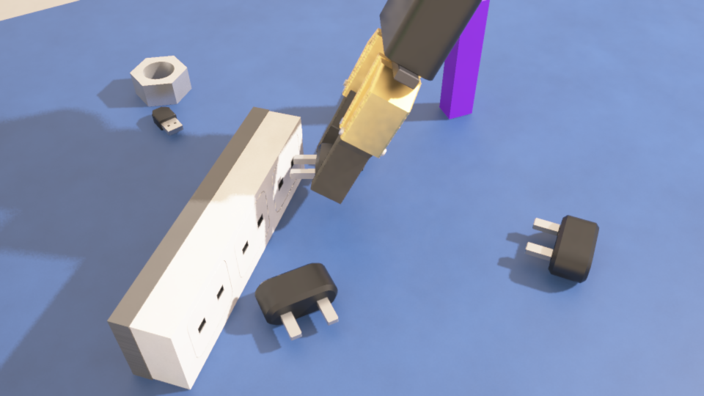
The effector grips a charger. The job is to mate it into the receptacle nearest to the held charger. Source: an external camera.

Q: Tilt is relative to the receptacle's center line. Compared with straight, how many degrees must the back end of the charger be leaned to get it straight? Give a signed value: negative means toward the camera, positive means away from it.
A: -11°
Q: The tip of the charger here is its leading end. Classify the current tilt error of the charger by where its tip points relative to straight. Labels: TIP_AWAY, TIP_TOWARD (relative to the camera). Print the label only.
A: TIP_TOWARD
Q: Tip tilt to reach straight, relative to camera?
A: 11° away from the camera.
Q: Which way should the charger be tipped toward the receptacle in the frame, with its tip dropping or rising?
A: rising
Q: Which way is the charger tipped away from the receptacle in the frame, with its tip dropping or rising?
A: dropping
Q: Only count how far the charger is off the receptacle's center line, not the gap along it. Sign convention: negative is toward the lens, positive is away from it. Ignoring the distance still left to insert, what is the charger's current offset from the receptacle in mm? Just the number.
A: -4.4
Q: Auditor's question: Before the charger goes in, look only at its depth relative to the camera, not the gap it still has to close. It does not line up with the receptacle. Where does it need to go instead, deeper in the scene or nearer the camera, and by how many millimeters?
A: Deeper in the scene, 4.4 mm
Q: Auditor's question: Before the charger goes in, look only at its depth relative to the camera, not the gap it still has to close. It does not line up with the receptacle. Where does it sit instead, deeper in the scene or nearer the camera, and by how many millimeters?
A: Nearer the camera, 4.4 mm
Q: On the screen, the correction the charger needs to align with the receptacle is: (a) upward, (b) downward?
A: (b) downward
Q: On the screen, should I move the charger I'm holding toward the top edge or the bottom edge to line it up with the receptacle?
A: bottom
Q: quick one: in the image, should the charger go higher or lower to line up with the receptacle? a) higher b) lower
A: b
